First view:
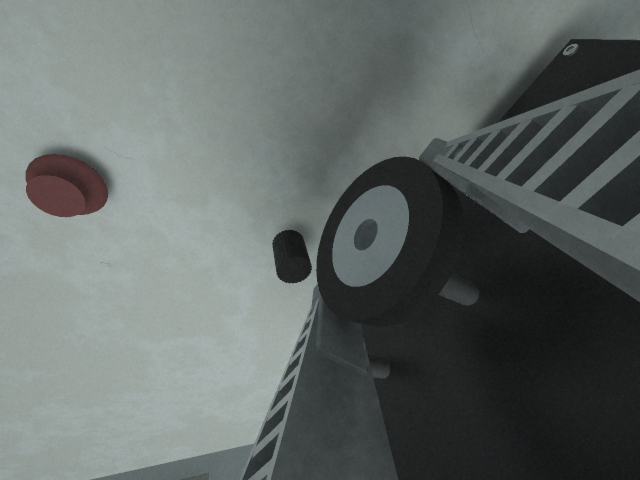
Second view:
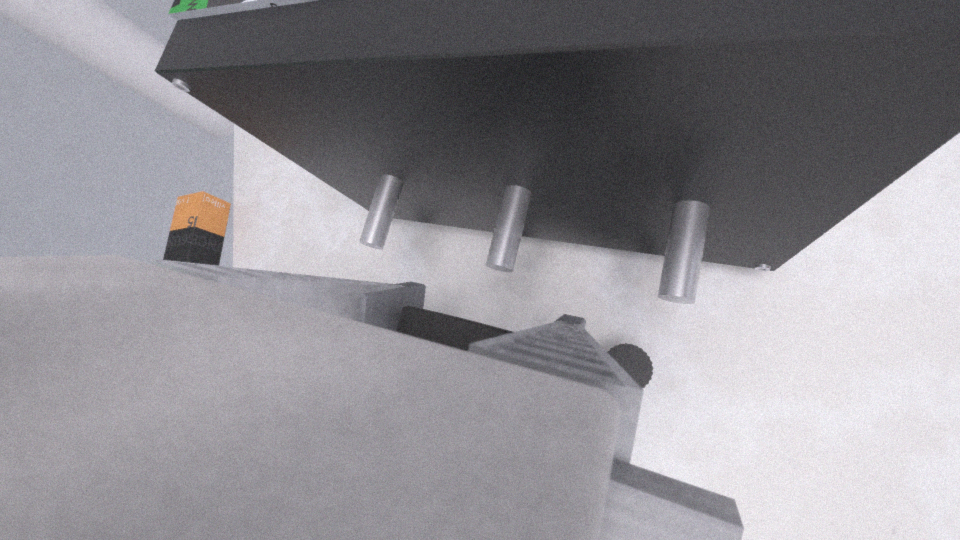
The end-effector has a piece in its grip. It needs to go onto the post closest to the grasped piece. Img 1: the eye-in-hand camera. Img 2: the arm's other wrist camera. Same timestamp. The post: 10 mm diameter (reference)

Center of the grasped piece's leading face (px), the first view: (387, 244)
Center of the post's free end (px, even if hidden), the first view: (423, 274)
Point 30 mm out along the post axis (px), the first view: (365, 248)
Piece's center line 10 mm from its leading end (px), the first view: (365, 234)
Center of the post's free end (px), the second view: (499, 268)
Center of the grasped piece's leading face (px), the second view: (478, 325)
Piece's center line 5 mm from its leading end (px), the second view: (475, 339)
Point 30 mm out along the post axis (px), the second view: (477, 352)
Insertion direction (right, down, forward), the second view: [0.25, -0.95, 0.17]
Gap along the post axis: 21 mm
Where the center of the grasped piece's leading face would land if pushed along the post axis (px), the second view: (493, 268)
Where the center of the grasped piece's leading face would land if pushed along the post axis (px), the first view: (425, 263)
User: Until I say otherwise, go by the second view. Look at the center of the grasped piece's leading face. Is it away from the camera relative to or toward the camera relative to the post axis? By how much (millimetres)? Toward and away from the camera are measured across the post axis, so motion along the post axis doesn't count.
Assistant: Away, 4 mm
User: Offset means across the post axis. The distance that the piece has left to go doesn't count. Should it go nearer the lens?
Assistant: Yes
